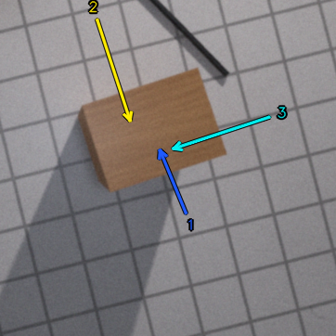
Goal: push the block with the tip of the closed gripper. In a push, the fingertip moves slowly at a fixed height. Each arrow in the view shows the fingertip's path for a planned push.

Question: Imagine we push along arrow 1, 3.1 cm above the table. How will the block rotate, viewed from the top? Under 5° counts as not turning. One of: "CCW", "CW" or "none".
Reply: CCW
